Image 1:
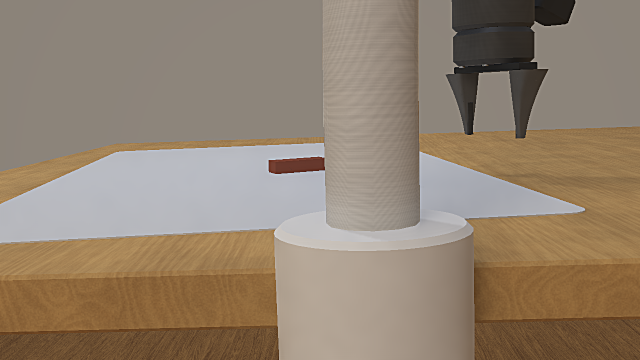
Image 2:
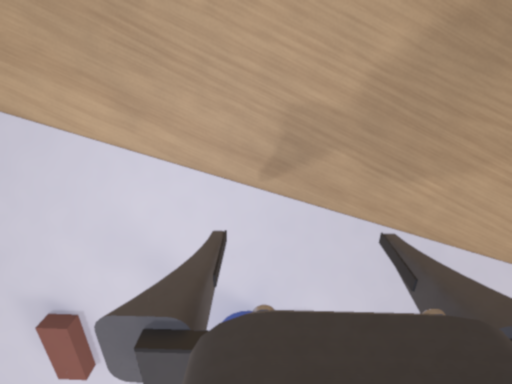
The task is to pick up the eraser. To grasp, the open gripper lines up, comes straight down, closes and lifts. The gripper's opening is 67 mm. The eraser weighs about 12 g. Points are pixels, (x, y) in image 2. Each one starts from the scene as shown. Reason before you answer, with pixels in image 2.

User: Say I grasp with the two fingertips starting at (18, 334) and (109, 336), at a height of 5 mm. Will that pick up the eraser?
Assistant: Way in: clear.
The fingers overlap it by 7 mm from their tips.
Width at the pads: 21 mm
Once gripped, the pads press on it head-on.
Weight: about 12 g
Center of mass: (68, 347), 12 mm horizontally from the middle of where it's gripped
The pads can hold that.
Answer: Yes

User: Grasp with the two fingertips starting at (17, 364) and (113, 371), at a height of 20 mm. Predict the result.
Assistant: Way in: clear.
Between the pads: nothing. They close 8 mm short of it.
Answer: The fingers miss it, and close on air.
